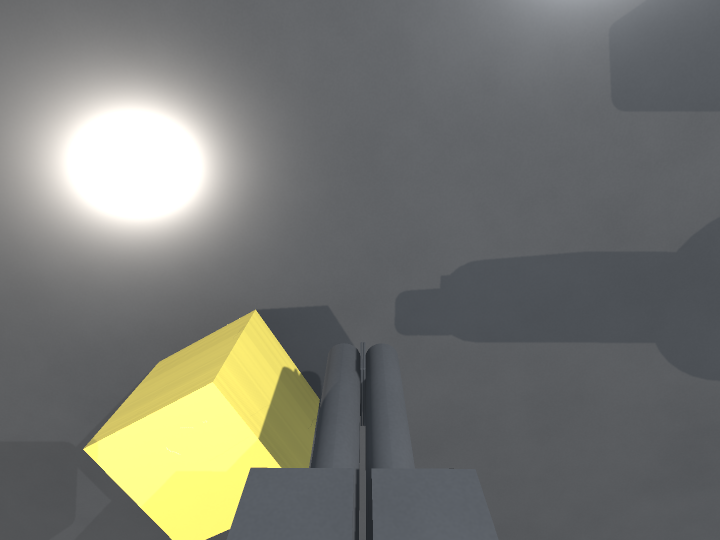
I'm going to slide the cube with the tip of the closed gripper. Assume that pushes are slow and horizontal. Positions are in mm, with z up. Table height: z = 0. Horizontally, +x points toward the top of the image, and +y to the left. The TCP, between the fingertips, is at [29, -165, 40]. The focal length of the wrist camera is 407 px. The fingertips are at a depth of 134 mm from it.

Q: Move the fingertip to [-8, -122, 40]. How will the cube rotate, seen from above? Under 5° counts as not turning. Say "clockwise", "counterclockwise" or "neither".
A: clockwise

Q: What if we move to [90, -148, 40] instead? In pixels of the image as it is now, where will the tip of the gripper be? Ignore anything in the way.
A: [305, 182]

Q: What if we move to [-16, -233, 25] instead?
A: [534, 448]
